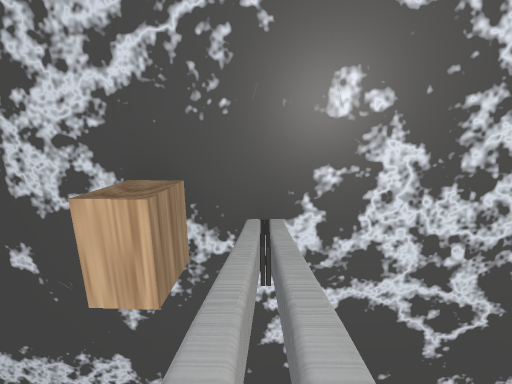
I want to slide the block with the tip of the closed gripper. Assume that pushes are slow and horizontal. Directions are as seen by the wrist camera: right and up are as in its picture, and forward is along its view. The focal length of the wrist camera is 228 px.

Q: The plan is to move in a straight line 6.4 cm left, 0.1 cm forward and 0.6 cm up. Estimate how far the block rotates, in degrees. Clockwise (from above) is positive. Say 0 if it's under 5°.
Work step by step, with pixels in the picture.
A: The push goes from [265, 234] to [166, 225].
In the picture, it goes mostly left.
The center of mass is at [142, 236]. Projected to the push's height, it's at [155, 225].
The push's line passes through the center of mass.
Pushing left, through the center of mass, slides it with almost no turn.
Answer: 0
